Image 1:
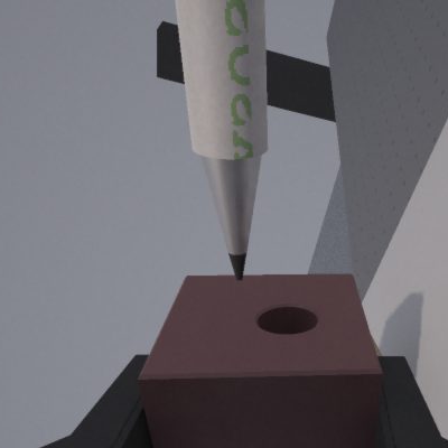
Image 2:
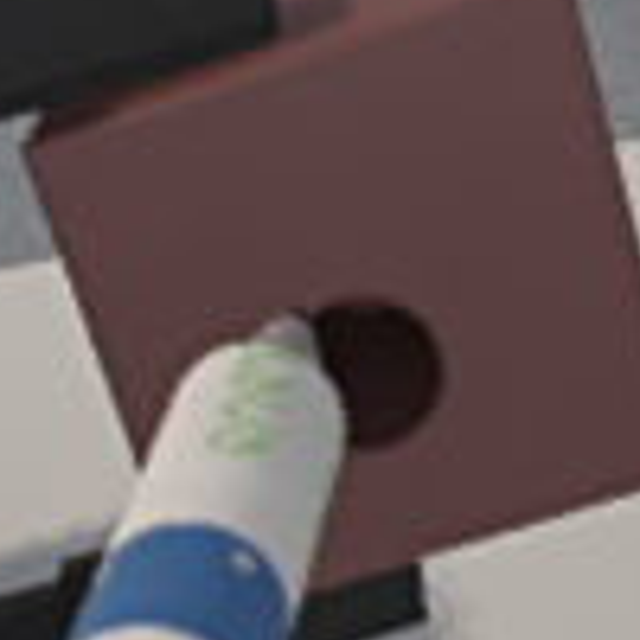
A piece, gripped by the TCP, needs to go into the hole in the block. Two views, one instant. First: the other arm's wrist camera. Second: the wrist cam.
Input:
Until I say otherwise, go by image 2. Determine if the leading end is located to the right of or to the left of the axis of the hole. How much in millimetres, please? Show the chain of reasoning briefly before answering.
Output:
Leading end at (298, 313), hole at (363, 377)
Gap along the axis ≈ 9.5 mm
Pushed straight in, it lands at (301, 280)
Its miss has a component of 65.3 px to the left
Scale that way ≈ 12.98 px/mm
Offset = 65.3 / 12.98 = 5.0 mm
=> 5.0 mm left
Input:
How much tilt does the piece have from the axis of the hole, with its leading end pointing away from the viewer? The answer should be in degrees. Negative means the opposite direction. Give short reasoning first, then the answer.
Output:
Leading end at (298, 313)
50 mm back along its center line: (197, 597)
If it were straight, that would be at (280, 548)
The difference has a component of 53.8 px away from the viewer
At about 16.45 px/mm, that's 53.8 / 16.45 = 3.3 mm
Its rear end leans asin(3.3 / 50) = 4° that way, so its leading end points toward the viewer
=> -4
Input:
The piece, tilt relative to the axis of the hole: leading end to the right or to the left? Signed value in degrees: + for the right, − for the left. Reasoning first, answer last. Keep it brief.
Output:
Leading end at (298, 313)
50 mm back along its center line: (197, 597)
If it were straight, that would be at (280, 548)
The difference has a component of 82.4 px to the left
At about 17.35 px/mm, that's 82.4 / 17.35 = 4.7 mm
Its rear end leans asin(4.7 / 50) = 5° that way, so its leading end points to the right
=> +5
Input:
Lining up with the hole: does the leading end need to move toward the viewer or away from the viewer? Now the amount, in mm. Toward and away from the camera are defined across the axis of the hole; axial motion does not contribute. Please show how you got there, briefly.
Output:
Image 2: leading end at (298, 313), hole at (363, 377)
Image 1: leading end at (239, 279), hole at (287, 318)
Let g be the gap along the axis, d the offset away from image 2's camera, and s the offset to the right in image 2
s ≈ -5.0 mm
In image 2 it looks -4.6 mm out along the axis: 0.28 g + 0.96 d + 0.04 s = -4.6
In image 1 it looks 7.4 mm out along the axis: 0.88 g - 0.17 d + 0.44 s = 7.4
Solving: g = 9.5 mm, d = -7.4 mm
=> 7.4 mm away
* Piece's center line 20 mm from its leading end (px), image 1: (231, 168)
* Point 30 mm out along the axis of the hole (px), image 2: (362, 505)
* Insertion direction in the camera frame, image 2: [0.04, -0.48, 0.87]
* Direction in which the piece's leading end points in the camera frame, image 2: [0.14, -0.54, 0.83]
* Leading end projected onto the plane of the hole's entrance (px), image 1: (243, 324)
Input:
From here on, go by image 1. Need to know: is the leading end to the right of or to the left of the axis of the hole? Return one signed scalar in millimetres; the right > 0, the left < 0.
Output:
-8.8
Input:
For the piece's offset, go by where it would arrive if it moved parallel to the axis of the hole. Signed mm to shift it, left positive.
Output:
-8.8 mm
